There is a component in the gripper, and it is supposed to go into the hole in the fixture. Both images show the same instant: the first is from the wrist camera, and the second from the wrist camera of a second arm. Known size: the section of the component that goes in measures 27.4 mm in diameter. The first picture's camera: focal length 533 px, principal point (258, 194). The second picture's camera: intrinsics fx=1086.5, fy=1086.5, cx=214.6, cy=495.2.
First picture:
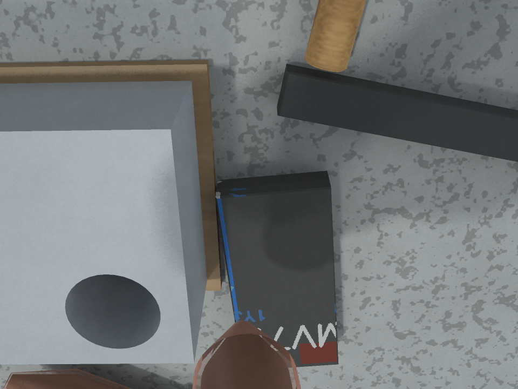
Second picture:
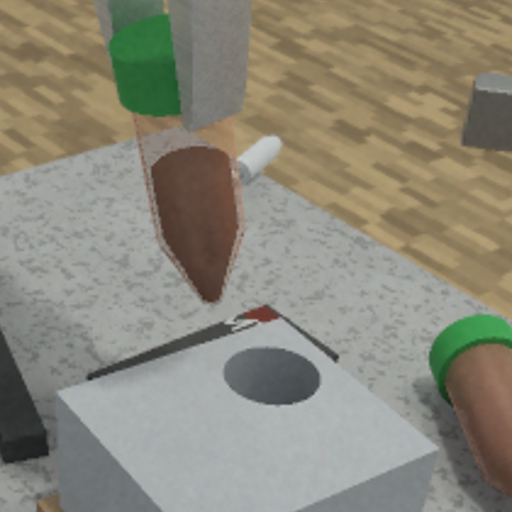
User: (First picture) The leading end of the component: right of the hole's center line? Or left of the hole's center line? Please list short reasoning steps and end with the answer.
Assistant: Tip at (242, 330), hole at (113, 313)
Gap along the axis ≈ 2.6 mm
Pushed straight in, it lands at (242, 324)
Its miss has a component of 129.0 px right
Scale that way ≈ 3.26 px/mm
Offset = 129.0 / 3.26 = 39.6 mm
Answer: Right
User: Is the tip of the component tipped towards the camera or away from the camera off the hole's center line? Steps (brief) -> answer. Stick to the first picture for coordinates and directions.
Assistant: If it were straight, the component would be seen about 42° from end-on
It's seen about 31° from end-on
Its tail end leans 42 - 31 = 11° towards the camera, so its tip points away from the camera
Answer: Away
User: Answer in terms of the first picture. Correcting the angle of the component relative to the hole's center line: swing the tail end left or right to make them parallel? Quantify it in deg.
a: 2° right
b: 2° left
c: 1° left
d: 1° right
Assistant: b
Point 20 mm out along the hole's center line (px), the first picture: (94, 361)
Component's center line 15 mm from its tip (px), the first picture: (244, 358)
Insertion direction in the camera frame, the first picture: [0.01, -0.47, 0.88]
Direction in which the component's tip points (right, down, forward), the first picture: [-0.07, -0.29, 0.96]
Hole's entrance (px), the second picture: (272, 375)
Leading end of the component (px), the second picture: (211, 299)
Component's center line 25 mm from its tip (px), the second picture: (200, 230)
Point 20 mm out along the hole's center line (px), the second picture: (279, 318)
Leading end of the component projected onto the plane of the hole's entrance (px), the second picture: (211, 306)
